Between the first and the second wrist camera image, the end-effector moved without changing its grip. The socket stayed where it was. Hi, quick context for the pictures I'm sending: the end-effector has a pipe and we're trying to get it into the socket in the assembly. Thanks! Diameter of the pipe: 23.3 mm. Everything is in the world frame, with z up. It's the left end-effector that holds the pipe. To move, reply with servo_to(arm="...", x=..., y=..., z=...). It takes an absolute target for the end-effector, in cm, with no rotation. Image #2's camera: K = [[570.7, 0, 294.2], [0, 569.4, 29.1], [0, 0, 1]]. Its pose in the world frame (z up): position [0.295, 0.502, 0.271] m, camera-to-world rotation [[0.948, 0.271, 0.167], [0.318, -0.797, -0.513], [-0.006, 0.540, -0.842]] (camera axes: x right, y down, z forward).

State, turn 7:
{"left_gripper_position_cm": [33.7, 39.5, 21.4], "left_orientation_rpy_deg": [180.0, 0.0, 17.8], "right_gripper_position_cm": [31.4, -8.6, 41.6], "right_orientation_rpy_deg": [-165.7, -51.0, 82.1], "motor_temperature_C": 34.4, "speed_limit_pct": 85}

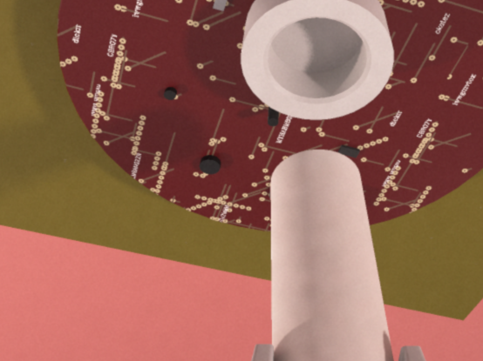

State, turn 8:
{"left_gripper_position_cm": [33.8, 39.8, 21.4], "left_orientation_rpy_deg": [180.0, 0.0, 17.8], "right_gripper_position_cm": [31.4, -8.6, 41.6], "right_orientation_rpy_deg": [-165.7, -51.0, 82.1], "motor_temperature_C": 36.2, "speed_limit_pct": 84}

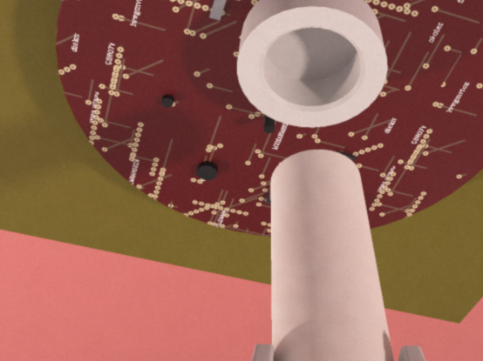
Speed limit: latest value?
84%
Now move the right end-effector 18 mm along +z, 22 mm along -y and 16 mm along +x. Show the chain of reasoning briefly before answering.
Now at [31.4, -8.6, 41.6]
Move by [1.6, -2.2, 1.8]
x: 31.4 + 1.6 = 33.0
y: -8.6 - 2.2 = -10.8
z: 41.6 + 1.8 = 43.4
Final answer: servo_to(arm="right", x=33.0, y=-10.8, z=43.4)
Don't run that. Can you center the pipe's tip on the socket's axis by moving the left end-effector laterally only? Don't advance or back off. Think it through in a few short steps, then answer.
Now at [33.8, 39.8, 21.4]
Move by [-0.7, 1.7, 0.0]
x: 33.8 - 0.7 = 33.1
y: 39.8 + 1.7 = 41.5
z: 21.4 + 0.0 = 21.4
Final answer: servo_to(arm="left", x=33.1, y=41.5, z=21.4)
